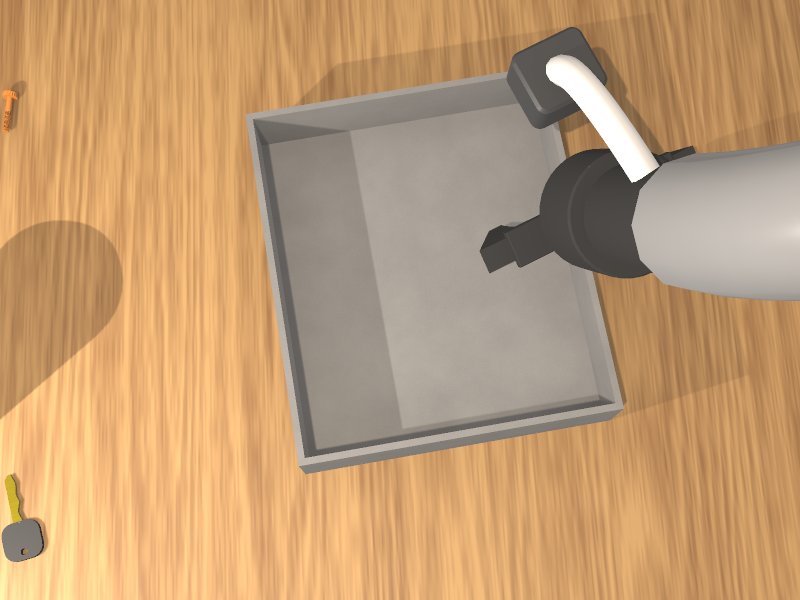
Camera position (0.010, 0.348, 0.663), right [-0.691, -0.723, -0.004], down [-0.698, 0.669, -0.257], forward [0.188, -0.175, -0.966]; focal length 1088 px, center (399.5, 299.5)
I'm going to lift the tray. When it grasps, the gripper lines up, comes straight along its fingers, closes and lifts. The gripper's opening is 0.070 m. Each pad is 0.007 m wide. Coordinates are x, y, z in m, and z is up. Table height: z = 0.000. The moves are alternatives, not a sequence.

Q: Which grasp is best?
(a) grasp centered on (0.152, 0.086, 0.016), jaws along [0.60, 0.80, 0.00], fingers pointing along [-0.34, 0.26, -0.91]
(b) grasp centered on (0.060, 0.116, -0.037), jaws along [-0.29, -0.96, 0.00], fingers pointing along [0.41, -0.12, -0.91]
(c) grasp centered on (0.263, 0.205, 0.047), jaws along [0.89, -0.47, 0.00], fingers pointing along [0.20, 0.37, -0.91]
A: (a)
